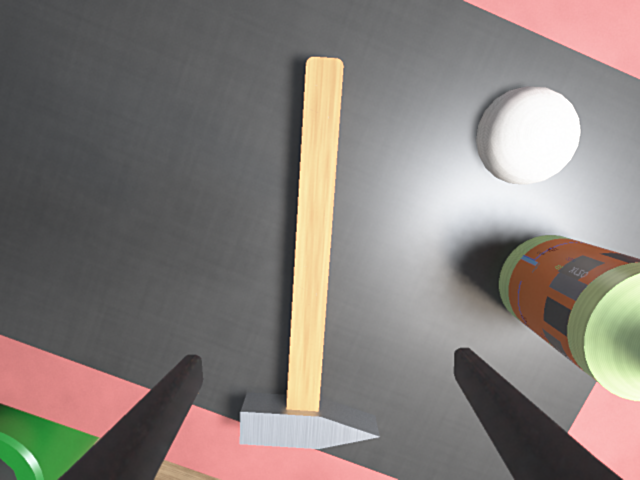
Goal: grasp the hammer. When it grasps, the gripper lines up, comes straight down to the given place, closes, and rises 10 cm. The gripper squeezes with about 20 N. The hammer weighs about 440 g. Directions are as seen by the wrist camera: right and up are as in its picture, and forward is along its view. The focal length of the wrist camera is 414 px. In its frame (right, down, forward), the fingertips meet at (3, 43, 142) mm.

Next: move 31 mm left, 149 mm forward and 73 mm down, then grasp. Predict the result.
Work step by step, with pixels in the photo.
Open fingertips: (218, 407) and (340, 404)
Their height above the table: 20 mm
Way in: clear.
The fingers overlap it by 5 mm from their tips.
They meet a corner or a slope.
That's too steep for friction to hold.
Answer: It slips out as the fingers close.

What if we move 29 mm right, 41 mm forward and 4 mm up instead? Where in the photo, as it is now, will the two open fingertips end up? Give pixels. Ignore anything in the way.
(293, 332) and (488, 327)

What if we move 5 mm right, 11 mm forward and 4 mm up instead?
(224, 348) and (458, 342)
